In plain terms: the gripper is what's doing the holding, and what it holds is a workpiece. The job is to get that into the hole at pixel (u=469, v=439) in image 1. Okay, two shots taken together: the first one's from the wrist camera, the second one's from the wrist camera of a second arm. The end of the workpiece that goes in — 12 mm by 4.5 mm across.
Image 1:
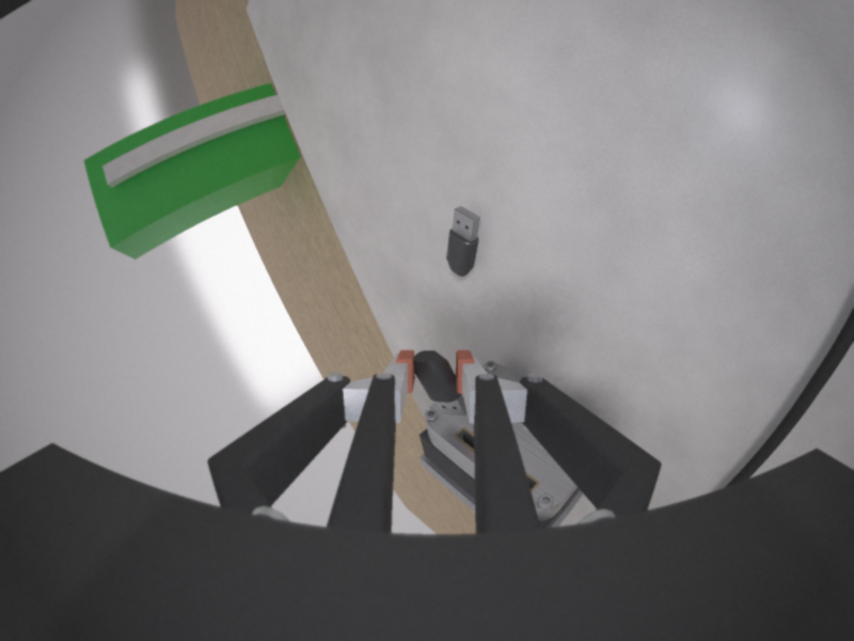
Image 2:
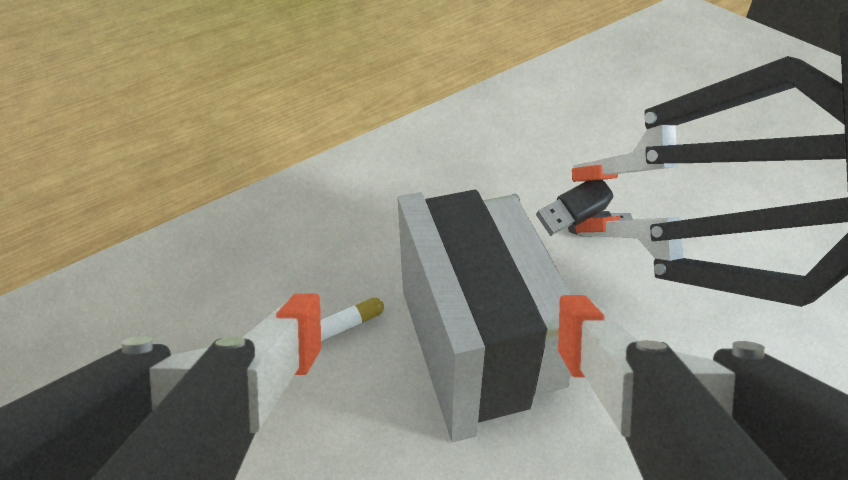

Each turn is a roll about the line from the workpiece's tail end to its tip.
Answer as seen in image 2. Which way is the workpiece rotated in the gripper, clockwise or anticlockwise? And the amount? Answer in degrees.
Anticlockwise, 24°
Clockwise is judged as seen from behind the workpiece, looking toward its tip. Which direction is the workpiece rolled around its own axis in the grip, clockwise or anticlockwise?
Clockwise
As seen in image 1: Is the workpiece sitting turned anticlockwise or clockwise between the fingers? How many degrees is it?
Clockwise, 24°
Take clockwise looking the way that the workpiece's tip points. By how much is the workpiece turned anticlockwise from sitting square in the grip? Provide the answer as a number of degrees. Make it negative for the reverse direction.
-24
